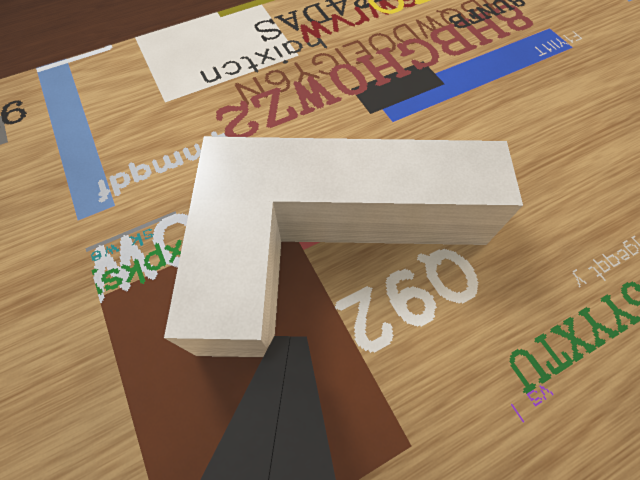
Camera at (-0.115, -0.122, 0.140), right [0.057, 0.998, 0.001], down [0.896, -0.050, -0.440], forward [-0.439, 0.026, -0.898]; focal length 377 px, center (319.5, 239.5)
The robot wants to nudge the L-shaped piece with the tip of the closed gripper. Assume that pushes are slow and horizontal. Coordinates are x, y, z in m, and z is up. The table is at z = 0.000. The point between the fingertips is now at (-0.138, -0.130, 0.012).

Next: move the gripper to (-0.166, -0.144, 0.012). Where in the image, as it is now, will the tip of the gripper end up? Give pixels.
(251, 271)

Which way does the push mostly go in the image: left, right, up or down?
up

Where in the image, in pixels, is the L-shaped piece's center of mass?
(320, 217)

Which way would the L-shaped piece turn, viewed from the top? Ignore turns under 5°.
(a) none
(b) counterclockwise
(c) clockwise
c

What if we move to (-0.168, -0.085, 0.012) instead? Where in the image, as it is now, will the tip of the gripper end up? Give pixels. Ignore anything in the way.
(410, 258)

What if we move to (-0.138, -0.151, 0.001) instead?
(233, 357)

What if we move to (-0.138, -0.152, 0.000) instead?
(230, 357)

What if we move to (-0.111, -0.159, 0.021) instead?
(187, 449)

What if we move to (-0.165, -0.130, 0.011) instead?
(289, 273)
